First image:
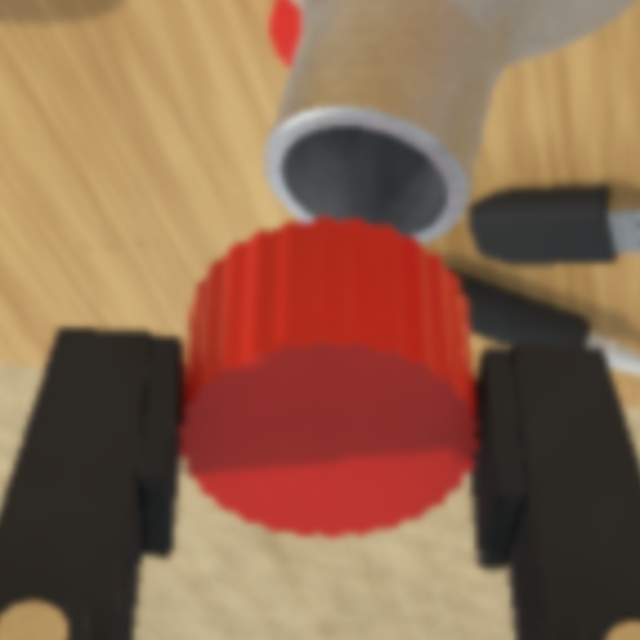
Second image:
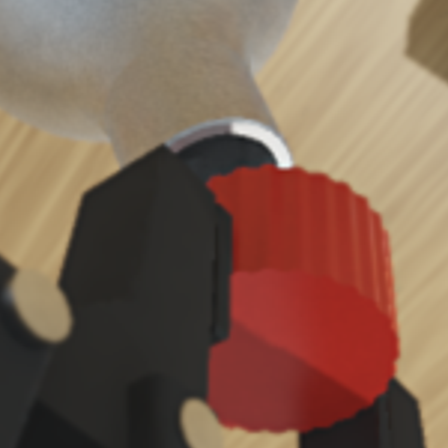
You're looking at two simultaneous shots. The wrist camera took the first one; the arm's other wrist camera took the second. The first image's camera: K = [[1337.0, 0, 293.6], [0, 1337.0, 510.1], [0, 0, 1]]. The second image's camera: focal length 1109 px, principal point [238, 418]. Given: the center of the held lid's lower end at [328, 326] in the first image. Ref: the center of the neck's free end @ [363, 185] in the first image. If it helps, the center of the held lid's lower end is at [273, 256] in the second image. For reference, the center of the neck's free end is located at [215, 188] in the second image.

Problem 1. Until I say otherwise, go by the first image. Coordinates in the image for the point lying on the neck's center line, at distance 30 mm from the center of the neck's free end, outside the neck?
[279, 491]
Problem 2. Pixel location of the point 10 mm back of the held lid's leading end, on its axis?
[328, 415]
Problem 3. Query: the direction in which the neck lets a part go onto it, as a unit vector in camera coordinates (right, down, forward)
[0.24, -0.88, 0.41]
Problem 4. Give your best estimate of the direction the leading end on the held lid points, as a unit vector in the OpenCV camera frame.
[0.01, -0.79, 0.61]
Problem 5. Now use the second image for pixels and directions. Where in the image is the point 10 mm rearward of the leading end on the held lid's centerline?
[273, 330]
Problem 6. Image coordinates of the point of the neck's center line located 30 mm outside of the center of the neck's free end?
[307, 403]
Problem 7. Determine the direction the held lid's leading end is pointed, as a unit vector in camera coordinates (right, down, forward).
[0.01, -0.79, 0.61]
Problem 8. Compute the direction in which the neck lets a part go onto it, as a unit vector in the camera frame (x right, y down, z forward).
[-0.30, -0.78, 0.56]
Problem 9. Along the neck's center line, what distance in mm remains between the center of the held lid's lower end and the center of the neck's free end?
12.8 mm
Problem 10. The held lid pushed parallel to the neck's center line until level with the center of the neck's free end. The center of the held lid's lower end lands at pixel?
[235, 173]
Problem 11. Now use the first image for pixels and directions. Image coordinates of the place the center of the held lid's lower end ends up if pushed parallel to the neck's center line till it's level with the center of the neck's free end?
[361, 205]
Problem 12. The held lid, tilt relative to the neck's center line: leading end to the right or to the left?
Left
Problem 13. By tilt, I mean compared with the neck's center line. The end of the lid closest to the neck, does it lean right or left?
It leans left.
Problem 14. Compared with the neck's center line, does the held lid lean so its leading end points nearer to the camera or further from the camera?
Further
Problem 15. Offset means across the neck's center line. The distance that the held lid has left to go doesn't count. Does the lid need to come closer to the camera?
Yes.
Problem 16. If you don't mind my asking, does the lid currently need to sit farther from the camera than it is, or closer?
closer
